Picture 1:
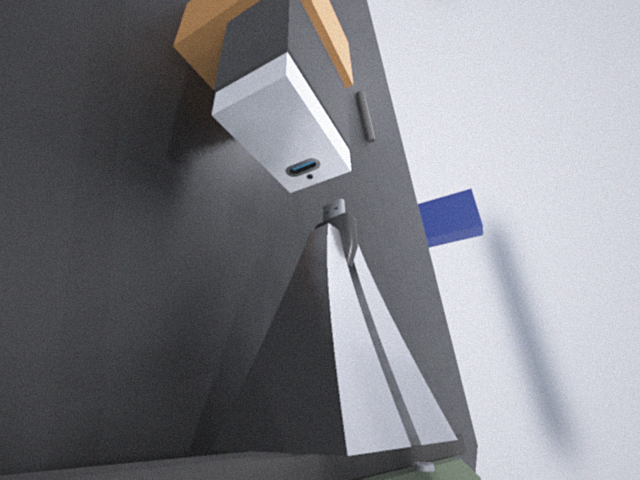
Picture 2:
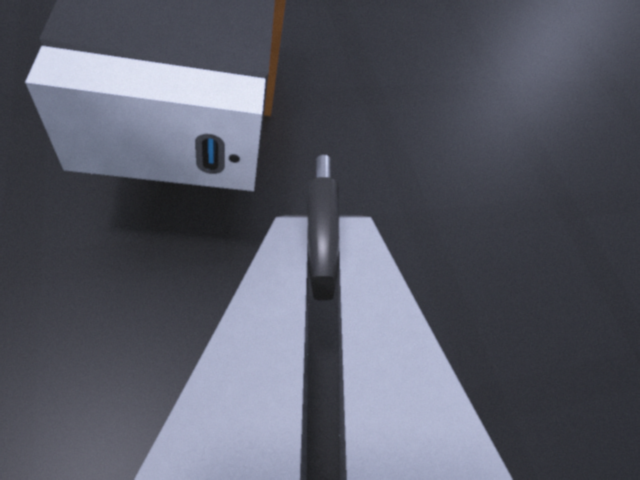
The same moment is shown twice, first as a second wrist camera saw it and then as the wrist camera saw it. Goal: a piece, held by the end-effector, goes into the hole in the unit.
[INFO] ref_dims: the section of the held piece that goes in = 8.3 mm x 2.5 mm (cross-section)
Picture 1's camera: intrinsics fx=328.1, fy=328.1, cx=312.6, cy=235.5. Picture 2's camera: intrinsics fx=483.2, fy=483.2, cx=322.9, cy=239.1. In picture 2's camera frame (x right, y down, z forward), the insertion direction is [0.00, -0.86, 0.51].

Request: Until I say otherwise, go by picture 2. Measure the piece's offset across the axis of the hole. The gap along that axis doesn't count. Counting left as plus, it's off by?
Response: -20.3 mm

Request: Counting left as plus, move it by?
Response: 20.3 mm

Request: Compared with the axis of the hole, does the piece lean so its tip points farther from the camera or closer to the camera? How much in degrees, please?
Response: 0 deg

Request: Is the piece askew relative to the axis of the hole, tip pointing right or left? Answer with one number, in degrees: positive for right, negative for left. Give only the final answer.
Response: 0

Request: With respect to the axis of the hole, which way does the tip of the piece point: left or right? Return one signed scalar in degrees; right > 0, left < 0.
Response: 0

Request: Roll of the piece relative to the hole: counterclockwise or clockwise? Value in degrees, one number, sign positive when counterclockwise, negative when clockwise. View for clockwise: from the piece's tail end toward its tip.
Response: 11

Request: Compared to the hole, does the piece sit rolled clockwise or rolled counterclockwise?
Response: Counterclockwise
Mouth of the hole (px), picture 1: (302, 167)
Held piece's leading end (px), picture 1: (333, 203)
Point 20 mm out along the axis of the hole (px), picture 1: (303, 227)
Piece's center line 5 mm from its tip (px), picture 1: (334, 216)
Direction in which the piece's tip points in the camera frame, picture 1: [-0.02, -0.87, 0.50]
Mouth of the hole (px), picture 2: (210, 154)
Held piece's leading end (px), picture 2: (323, 168)
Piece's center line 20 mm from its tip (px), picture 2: (323, 266)
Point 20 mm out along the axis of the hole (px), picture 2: (194, 254)
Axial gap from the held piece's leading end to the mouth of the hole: 0.2 mm
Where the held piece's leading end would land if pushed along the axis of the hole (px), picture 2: (323, 168)
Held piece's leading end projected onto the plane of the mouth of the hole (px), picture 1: (333, 203)

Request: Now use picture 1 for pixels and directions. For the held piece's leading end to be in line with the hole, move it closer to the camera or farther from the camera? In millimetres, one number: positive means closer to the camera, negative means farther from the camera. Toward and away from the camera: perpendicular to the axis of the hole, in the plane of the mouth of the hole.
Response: 18.2

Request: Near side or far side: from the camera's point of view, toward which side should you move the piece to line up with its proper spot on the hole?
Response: Near side
